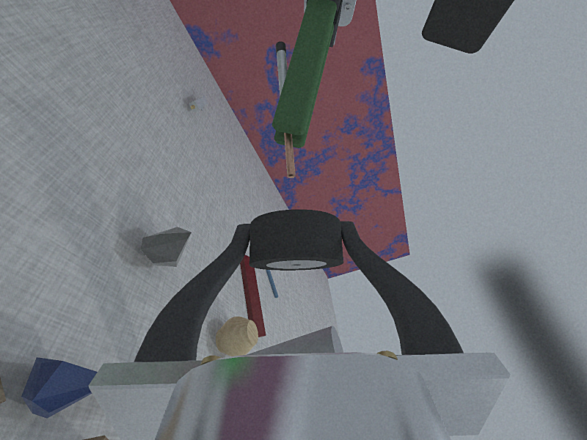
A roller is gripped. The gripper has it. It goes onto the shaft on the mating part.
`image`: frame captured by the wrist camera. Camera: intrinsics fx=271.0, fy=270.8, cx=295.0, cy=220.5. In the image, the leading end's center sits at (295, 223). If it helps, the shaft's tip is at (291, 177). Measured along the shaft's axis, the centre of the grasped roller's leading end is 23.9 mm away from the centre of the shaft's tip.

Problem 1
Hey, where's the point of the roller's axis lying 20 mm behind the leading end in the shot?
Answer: (296, 263)
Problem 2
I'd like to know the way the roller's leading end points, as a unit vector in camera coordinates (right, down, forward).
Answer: [-0.03, -0.96, 0.29]
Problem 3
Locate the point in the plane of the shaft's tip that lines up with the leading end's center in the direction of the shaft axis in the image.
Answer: (291, 179)
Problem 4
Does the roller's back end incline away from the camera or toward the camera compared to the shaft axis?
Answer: Toward
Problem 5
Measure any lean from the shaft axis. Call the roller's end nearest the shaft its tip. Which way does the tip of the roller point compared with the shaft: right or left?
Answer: Right
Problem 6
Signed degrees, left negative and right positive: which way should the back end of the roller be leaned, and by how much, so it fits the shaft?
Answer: +3.1°
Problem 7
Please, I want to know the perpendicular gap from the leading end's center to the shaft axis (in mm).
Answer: 2.3 mm
